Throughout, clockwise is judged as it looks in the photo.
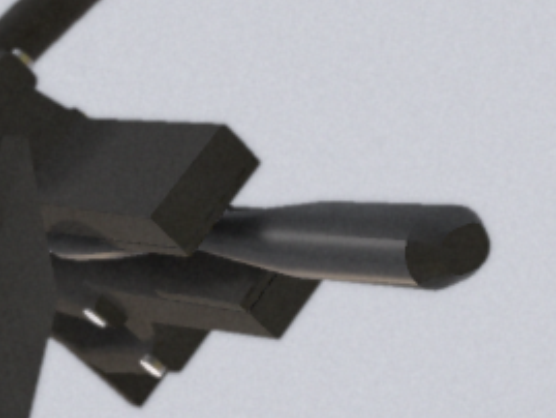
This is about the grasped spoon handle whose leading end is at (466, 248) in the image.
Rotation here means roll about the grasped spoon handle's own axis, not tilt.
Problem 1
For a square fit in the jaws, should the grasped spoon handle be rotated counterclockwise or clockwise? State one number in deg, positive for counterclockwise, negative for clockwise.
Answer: 32
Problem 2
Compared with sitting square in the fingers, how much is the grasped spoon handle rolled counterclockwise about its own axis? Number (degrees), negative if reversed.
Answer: -32
